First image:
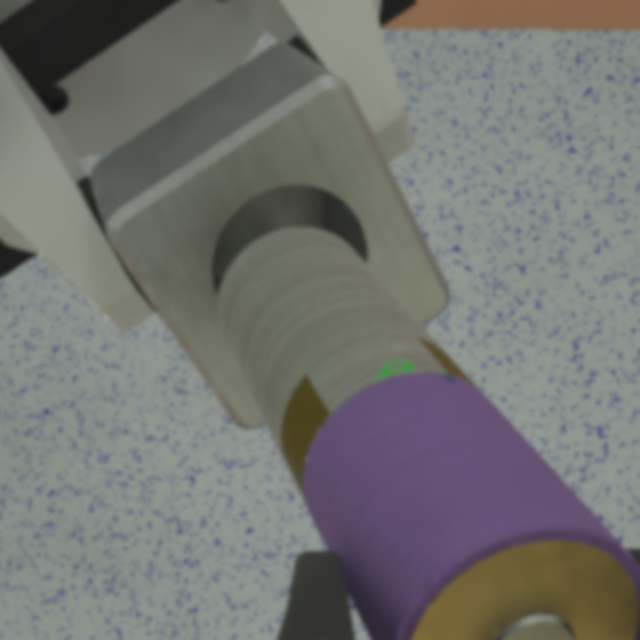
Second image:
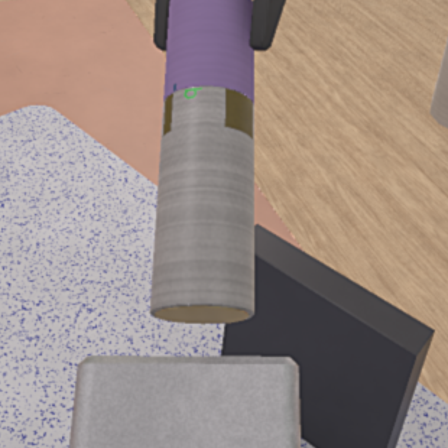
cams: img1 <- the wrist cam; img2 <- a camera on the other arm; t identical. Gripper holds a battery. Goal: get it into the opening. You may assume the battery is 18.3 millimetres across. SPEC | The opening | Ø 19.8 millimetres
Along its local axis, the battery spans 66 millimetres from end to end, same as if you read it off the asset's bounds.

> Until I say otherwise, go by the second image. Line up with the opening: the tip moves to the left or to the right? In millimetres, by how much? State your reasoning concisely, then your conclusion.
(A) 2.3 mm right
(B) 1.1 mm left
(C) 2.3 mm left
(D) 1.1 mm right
Tip at (202, 316), opening at (186, 368)
Gap along the axis ≈ 8.6 mm
Pushed straight in, it lands at (200, 368)
Its miss has a component of 13.7 px to the right
Scale that way ≈ 5.93 px/mm
Offset = 13.7 / 5.93 = 2.3 mm
So: C
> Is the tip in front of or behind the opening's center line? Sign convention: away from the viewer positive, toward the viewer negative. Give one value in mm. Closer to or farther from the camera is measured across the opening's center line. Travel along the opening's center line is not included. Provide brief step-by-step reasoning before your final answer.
The second image: tip at (202, 316), opening at (186, 368)
The first image: tip at (293, 302), opening at (290, 265)
Let g be the gap along the axis, d the offset away from the second image's camera, and s the offset to the right in the second image
s ≈ 2.3 mm
In the second image it looks 8.5 mm out along the axis: 0.99 g - 0.11 d = 8.5
In the first image it looks 3.6 mm out along the axis: 0.4 g + 0.91 d - 0.09 s = 3.6
Solving: g = 8.6 mm, d = 0.4 mm
So: +0.4
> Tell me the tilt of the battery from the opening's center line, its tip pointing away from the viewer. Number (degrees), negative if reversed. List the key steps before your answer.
Tip at (202, 316)
50 mm back along its center line: (210, 65)
If it were straight, that would be at (209, 65)
The difference has a component of 0.2 px away from the viewer
At about 2.31 px/mm, that's 0.2 / 2.31 = 0.1 mm
Its back end leans asin(0.1 / 50) = 0° that way
So: 0
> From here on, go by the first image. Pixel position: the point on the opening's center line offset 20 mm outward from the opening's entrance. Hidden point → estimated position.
(334, 324)
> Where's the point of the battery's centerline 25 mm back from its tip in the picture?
(353, 392)
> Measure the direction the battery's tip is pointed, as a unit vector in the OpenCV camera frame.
[-0.20, -0.50, 0.84]
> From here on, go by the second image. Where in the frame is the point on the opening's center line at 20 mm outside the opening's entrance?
(191, 250)
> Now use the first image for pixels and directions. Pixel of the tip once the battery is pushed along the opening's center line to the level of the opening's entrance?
(276, 277)
